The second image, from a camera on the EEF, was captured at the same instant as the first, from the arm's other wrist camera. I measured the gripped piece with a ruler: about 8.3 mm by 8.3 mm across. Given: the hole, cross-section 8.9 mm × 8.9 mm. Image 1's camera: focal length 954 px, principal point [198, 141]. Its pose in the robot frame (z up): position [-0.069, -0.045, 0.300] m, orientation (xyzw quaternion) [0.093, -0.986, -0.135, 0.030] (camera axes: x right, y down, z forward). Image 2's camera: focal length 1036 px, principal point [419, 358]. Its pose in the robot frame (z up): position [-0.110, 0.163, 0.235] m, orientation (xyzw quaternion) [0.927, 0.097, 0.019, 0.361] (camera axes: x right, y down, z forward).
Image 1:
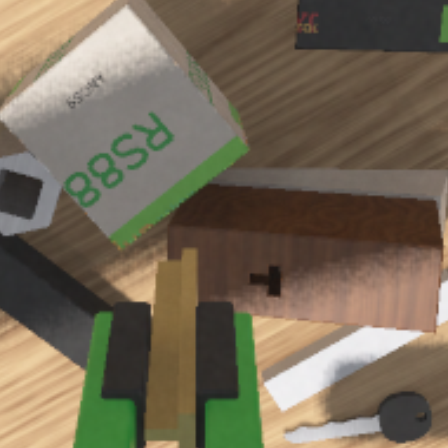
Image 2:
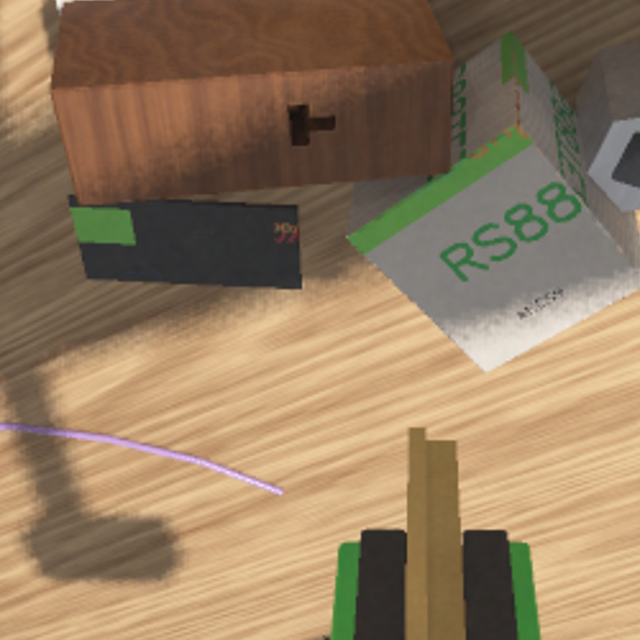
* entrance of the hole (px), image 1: [265, 280]
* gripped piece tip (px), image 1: [176, 265]
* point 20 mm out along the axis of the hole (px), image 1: [255, 311]
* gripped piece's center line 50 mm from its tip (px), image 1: [170, 424]
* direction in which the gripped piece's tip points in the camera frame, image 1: [0.00, -0.40, 0.92]
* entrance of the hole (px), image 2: [313, 125]
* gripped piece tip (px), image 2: [432, 446]
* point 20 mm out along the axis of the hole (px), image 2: [325, 181]
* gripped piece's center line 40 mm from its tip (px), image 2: [435, 625]
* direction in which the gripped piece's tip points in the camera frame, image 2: [0.00, -0.56, 0.83]
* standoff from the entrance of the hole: 61.3 mm
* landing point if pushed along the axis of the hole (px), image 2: [377, 240]
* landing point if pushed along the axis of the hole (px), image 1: [223, 178]
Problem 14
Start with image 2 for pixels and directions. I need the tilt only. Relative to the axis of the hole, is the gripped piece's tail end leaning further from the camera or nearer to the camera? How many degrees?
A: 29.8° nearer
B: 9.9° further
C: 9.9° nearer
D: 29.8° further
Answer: C
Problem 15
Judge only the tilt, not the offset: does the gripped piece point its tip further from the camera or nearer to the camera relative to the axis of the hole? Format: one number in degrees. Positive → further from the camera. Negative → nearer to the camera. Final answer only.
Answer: 9.9
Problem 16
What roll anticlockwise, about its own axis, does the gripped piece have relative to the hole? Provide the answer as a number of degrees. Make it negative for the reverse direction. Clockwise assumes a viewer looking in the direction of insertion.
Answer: 0.0
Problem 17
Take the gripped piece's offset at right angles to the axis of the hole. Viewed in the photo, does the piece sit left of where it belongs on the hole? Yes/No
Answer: No
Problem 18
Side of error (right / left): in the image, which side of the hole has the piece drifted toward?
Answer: Right
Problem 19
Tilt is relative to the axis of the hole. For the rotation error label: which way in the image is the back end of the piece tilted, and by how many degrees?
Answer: Left, 9.1°
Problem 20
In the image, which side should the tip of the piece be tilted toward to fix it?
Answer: Left
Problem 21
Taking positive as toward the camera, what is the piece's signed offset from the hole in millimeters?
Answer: -30.6 mm
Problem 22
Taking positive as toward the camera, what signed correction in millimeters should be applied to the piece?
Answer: +30.6 mm
